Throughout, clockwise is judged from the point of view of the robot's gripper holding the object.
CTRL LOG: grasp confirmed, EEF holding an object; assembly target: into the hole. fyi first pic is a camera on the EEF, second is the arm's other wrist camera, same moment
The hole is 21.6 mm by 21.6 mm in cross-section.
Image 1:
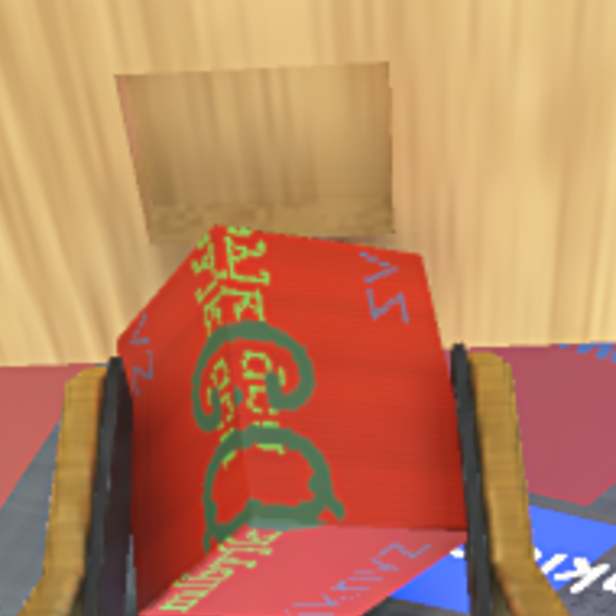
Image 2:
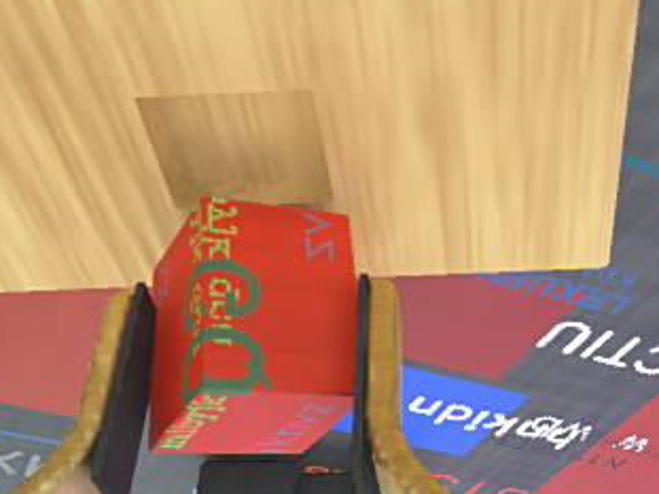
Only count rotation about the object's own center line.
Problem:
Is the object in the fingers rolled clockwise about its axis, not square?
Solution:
Yes
